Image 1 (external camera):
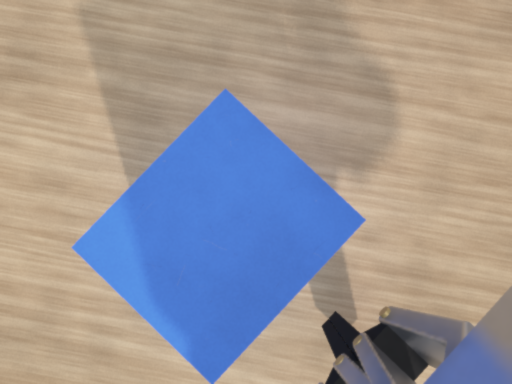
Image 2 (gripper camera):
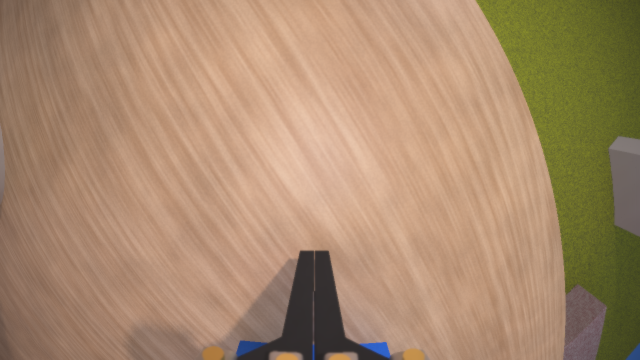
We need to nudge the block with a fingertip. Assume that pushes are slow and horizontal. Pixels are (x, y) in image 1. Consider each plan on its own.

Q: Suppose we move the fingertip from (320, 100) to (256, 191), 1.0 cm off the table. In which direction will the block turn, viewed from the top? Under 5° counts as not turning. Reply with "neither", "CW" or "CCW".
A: neither

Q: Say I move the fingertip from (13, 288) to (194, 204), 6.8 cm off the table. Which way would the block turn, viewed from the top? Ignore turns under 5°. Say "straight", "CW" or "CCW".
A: CW

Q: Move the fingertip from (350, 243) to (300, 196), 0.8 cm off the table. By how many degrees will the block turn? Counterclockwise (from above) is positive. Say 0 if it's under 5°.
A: 20

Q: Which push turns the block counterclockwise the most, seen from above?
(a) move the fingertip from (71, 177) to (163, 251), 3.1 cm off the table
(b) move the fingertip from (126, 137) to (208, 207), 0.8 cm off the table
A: (a)

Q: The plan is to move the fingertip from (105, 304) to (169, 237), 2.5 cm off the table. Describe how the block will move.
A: It slides, and turns clockwise by about 10° (seen from above).

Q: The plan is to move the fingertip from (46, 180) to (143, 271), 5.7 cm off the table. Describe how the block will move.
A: It slides, and turns counterclockwise by about 25° (seen from above).
